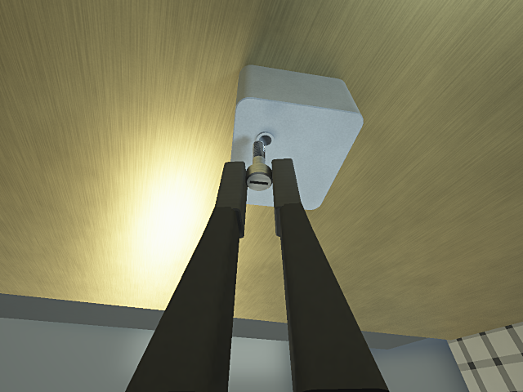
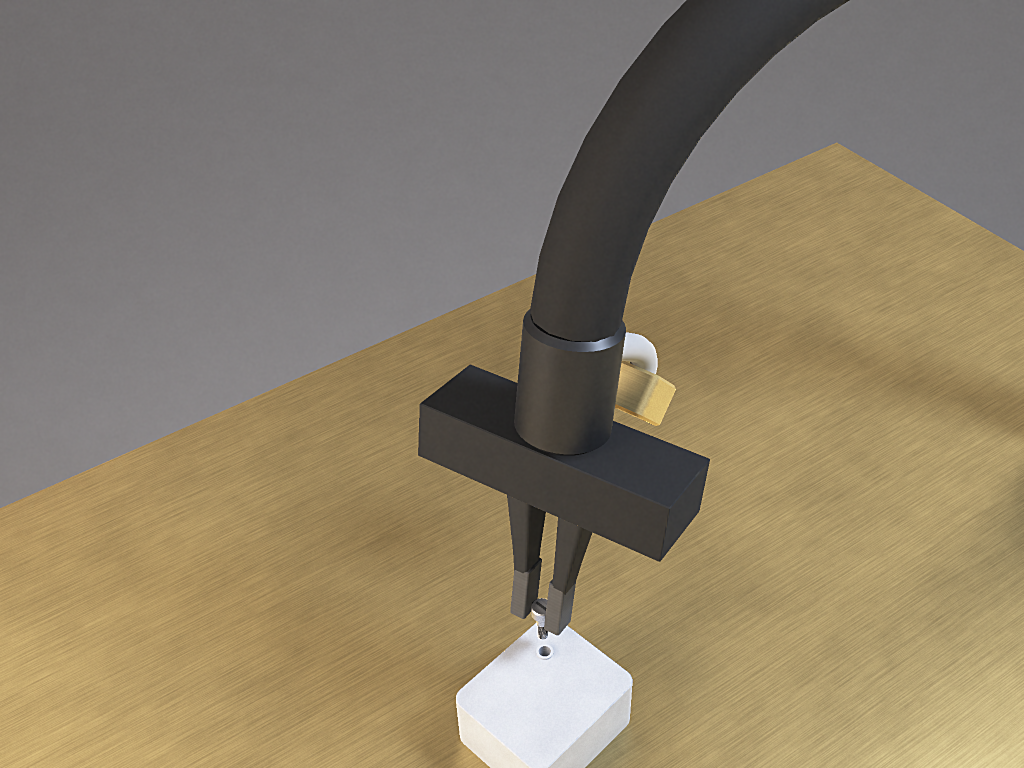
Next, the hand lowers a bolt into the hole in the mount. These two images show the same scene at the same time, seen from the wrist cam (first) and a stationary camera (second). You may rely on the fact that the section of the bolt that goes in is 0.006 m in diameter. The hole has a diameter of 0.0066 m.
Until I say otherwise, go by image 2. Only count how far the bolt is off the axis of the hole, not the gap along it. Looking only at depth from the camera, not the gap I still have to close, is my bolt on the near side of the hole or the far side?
It's on the far side.
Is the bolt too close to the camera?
No.
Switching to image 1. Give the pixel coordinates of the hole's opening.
[265, 140]
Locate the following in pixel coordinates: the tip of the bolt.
[258, 145]
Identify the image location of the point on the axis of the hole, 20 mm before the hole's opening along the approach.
[266, 166]
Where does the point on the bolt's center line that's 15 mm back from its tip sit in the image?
[258, 165]
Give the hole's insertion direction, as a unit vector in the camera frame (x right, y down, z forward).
[-0.01, -0.75, 0.66]
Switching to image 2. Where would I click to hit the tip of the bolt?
[542, 635]
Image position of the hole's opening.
[544, 651]
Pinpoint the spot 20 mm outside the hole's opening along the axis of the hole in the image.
[544, 629]
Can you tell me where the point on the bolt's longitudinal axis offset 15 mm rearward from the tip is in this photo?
[542, 618]
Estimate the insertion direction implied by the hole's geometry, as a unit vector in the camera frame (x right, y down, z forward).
[0.03, 0.73, 0.68]
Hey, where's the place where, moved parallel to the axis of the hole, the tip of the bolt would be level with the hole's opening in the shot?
[542, 644]
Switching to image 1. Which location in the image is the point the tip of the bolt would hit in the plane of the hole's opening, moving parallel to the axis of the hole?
[258, 135]
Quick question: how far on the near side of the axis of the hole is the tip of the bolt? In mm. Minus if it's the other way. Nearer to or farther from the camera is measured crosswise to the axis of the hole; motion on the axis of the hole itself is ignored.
3.2
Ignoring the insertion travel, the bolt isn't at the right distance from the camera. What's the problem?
It's too close to the camera.
